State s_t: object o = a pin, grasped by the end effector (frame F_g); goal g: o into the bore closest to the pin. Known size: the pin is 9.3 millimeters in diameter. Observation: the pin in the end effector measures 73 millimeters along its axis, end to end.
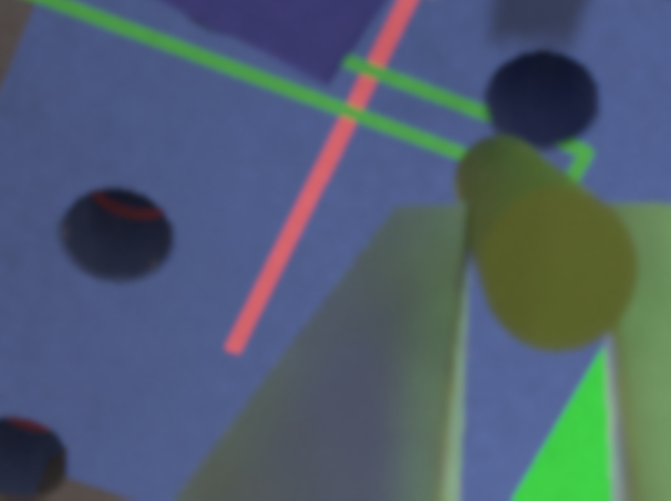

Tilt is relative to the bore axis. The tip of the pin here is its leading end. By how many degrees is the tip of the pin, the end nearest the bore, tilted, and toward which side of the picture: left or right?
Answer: 4° to the left

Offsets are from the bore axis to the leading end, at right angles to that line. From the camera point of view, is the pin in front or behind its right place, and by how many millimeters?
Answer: Behind, 3.0 mm

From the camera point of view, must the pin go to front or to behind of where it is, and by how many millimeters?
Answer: To front, 3.0 mm

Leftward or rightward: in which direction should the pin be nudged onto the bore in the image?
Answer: Rightward

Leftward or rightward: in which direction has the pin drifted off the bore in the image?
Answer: Leftward

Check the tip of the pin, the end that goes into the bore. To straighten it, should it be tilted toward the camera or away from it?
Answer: Toward the camera

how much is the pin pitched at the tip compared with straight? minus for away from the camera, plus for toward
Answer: -34°

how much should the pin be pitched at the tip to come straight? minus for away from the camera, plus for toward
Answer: +34°
